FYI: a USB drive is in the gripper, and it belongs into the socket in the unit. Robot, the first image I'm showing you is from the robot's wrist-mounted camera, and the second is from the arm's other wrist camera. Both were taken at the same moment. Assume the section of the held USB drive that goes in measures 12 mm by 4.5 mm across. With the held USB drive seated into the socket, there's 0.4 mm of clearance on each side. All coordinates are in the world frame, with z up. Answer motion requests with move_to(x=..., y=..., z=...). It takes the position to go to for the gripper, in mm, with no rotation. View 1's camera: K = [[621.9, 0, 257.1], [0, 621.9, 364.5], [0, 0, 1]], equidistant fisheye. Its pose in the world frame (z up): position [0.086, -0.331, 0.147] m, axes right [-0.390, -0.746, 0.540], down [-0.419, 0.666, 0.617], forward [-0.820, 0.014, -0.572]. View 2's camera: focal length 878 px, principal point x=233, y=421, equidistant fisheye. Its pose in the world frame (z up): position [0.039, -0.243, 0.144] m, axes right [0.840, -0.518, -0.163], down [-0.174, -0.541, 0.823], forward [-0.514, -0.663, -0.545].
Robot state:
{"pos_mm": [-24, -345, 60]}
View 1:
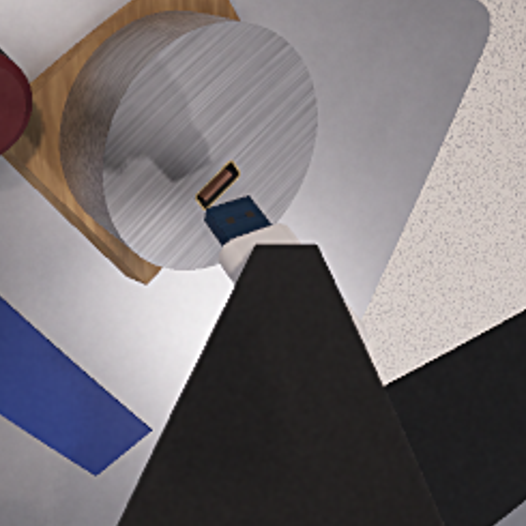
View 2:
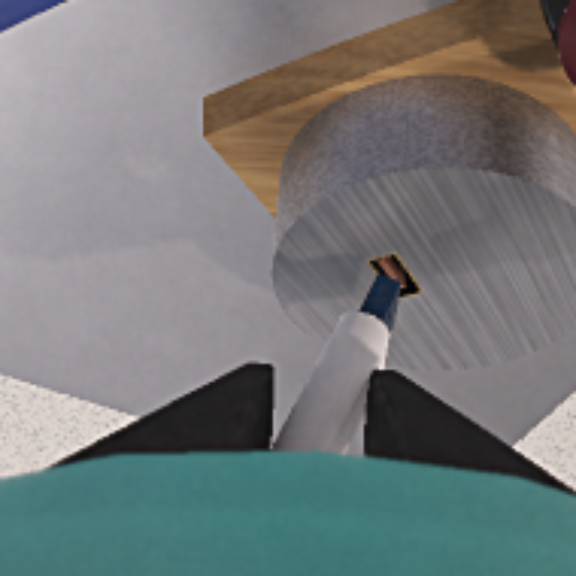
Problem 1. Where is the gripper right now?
[-24, -345, 60]
